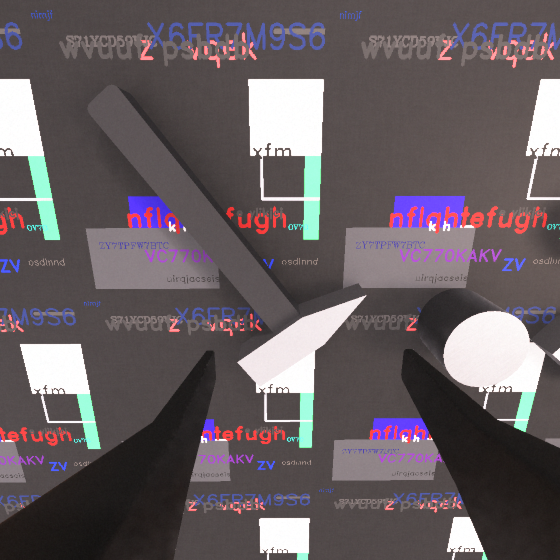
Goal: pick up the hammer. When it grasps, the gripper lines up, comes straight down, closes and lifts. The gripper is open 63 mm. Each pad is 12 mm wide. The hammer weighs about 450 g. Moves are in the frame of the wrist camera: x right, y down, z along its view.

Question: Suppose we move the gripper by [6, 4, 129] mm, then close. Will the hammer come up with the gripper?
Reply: No.

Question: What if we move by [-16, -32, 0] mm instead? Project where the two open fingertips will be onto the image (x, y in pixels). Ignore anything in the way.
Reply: [167, 270] and [354, 268]

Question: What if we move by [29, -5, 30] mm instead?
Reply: [297, 334] and [446, 333]

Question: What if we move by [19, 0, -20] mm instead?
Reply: [269, 382] and [496, 380]

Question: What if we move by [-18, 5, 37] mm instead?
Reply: [189, 355] and [331, 354]
